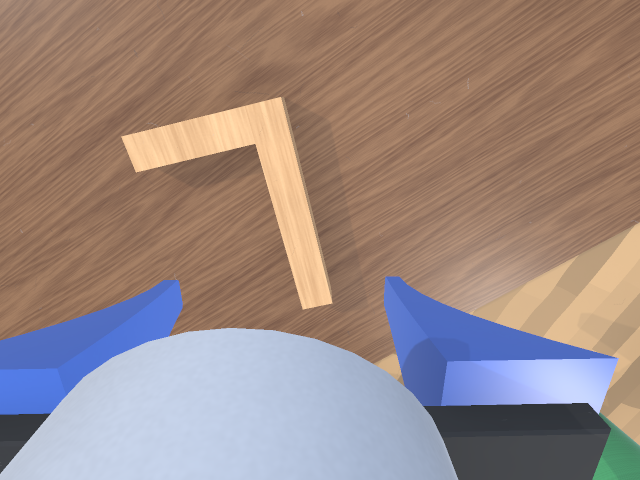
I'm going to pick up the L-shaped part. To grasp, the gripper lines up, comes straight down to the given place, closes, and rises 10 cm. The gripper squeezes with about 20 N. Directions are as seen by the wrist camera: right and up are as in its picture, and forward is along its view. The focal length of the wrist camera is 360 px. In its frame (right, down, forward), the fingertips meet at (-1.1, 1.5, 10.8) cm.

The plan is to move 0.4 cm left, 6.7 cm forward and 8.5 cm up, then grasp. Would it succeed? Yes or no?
No

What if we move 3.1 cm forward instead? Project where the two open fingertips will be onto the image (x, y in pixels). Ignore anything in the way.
(212, 281) and (370, 278)

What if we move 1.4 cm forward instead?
(197, 286) and (376, 283)
